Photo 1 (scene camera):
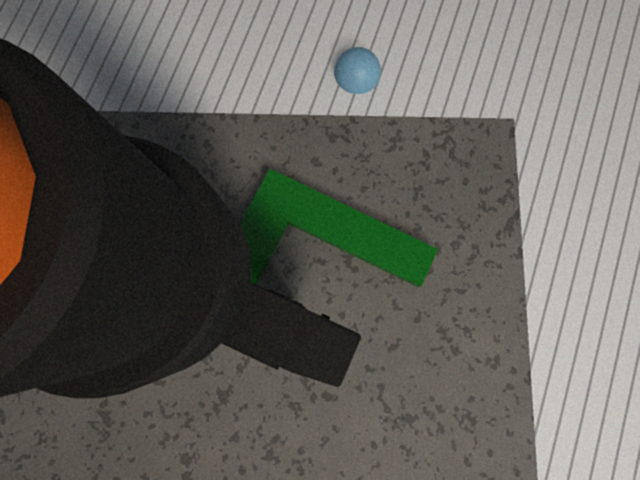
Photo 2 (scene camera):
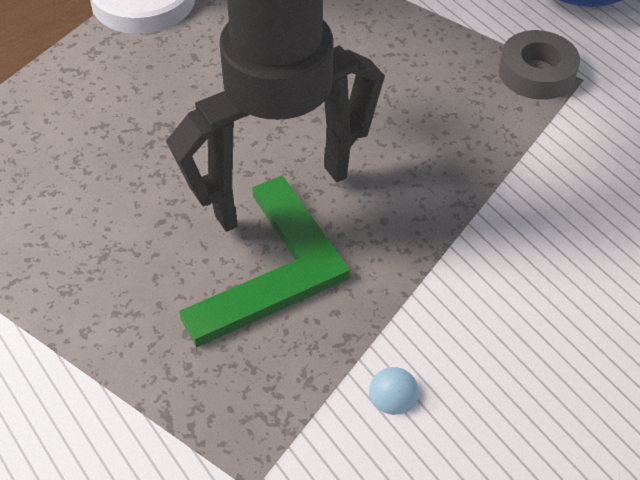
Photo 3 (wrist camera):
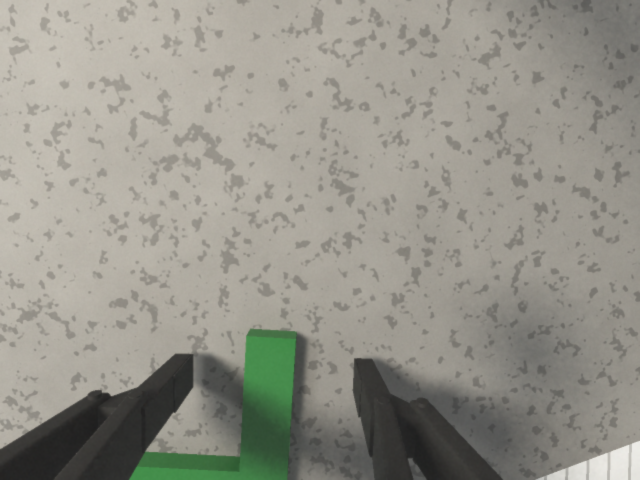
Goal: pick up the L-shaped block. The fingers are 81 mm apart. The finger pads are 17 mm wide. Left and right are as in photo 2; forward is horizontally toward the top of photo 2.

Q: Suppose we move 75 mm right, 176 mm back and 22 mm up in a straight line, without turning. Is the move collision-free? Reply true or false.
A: true
